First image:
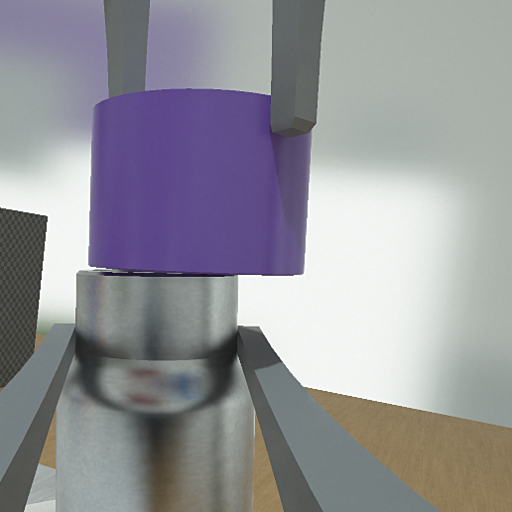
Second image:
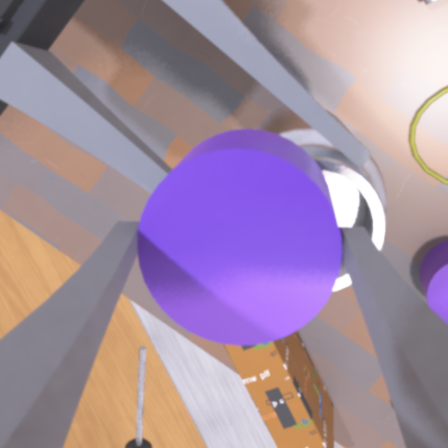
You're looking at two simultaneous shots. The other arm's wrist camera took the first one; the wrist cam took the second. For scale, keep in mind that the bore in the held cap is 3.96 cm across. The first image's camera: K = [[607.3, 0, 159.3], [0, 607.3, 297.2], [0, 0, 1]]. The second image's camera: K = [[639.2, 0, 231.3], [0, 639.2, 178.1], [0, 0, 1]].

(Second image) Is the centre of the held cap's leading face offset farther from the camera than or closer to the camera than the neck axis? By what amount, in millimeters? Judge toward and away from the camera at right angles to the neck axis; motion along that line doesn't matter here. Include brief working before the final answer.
The second image: leading end at (248, 212), neck at (314, 228)
The first image: leading end at (195, 269), neck at (157, 270)
Let g be the gap along the axis, d the offset away from the second image's camera, and s the offset to the right in the second image
s ≈ -17.1 mm
In the second image it looks -7.1 mm out along the axis: 0.28 g + 0.94 d + 0.18 s = -7.1
In the first image it looks 0.3 mm out along the axis: 1.0 g + 0.02 d + 0.02 s = 0.3
Solving: g = 0.7 mm, d = -4.5 mm
Final answer: closer, 4.5 mm
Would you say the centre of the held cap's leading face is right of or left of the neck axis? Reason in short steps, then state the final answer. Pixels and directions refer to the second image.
Leading end at (248, 212), neck at (314, 228)
Gap along the axis ≈ 0.7 mm
Pushed straight on, it lands at (248, 211)
Its miss has a component of 65.8 px left
Scale that way ≈ 3.84 px/mm
Offset = 65.8 / 3.84 = 17.1 mm
Final answer: left
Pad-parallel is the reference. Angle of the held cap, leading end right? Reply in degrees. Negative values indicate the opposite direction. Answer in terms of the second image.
4
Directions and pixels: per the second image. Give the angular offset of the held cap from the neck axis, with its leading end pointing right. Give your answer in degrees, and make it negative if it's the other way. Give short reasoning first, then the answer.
Leading end at (248, 212)
30 mm back along its center line: (238, 249)
If it were straight, that would be at (241, 247)
The difference has a component of 3.2 px left
At about 4.65 px/mm, that's 3.2 / 4.65 = 0.7 mm
Its rear end leans asin(0.7 / 30) = 1° that way, so its leading end points right
Final answer: 1
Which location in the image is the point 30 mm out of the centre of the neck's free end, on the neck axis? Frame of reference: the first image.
(158, 139)
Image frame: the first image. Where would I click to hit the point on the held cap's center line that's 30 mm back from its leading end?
(201, 121)
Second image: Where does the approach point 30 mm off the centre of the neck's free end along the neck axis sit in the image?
(321, 266)
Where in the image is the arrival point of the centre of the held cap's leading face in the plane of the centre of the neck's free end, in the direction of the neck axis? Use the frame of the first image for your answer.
(194, 273)
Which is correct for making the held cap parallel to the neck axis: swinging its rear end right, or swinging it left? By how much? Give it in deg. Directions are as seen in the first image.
left, 1°
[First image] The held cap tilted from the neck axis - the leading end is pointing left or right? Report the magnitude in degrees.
left, 1°
